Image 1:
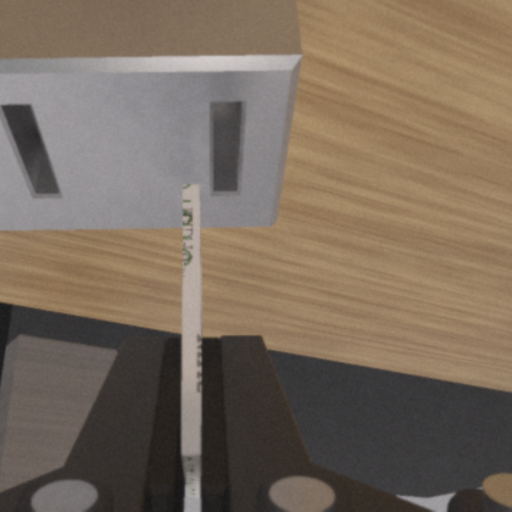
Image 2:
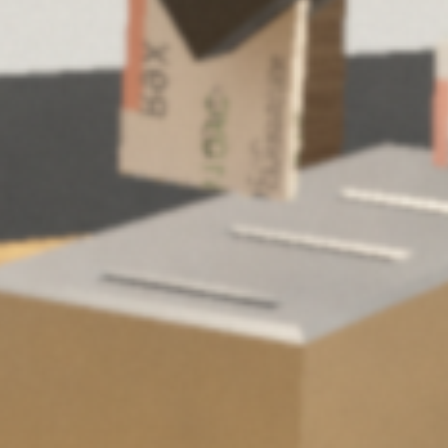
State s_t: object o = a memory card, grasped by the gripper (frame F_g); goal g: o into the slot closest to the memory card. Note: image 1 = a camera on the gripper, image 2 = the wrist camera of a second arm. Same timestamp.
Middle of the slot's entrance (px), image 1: (226, 153)
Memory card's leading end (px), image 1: (193, 226)
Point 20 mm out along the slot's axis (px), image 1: (230, 281)
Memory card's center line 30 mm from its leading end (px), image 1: (193, 460)
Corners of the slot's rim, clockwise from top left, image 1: (213, 104), (242, 103), (237, 194), (213, 194)
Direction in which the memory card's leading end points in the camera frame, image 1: [-0.01, -0.78, 0.63]
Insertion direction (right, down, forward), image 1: [-0.01, -0.80, 0.61]
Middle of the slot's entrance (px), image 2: (187, 288)
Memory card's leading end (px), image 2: (206, 185)
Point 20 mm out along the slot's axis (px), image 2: (191, 123)
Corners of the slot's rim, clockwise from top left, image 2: (89, 276), (107, 270), (288, 300), (271, 307)
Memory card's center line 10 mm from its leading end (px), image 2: (210, 104)
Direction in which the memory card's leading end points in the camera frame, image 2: [-0.06, 0.99, 0.10]
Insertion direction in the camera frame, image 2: [-0.03, 1.00, 0.08]
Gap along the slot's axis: 11 mm
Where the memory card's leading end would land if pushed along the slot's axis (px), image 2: (203, 278)
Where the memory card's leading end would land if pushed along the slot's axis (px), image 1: (193, 156)
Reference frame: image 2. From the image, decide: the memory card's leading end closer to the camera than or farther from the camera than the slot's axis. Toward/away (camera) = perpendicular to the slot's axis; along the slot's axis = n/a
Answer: Farther
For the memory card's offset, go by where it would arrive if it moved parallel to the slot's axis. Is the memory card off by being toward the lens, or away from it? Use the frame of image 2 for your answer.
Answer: Away from the lens, 5 mm.
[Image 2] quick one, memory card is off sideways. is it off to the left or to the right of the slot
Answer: to the right
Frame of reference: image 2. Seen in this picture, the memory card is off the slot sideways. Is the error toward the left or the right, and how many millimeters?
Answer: Toward the right, 2 mm
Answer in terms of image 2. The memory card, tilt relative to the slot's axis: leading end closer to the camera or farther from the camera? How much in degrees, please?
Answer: Farther, 1.1°
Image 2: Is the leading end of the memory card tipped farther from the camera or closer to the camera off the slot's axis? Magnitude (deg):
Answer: Farther, 1.1°
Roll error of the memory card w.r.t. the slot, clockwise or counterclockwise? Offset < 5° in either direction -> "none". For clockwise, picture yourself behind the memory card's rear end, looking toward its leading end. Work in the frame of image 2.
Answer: none
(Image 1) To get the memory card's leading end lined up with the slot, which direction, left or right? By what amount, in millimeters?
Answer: Right, 5 mm
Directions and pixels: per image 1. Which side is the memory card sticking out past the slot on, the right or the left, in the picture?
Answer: left
